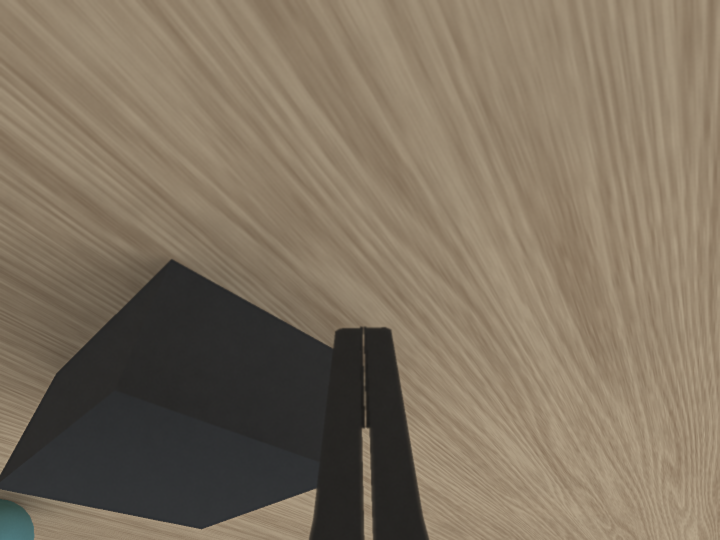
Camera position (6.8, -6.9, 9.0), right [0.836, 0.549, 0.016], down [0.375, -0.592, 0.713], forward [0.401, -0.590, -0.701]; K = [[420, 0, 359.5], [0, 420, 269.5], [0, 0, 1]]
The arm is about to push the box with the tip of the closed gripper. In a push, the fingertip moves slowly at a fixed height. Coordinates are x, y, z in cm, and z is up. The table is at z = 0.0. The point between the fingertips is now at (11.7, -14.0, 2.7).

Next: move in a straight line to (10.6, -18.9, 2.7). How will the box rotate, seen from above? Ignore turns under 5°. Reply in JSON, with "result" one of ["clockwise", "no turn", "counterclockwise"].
{"result": "no turn"}

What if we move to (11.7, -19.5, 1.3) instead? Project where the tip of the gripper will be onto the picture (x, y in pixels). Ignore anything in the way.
(275, 379)

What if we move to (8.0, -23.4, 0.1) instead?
(150, 368)

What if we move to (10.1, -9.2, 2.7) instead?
(438, 158)

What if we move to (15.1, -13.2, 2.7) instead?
(480, 358)
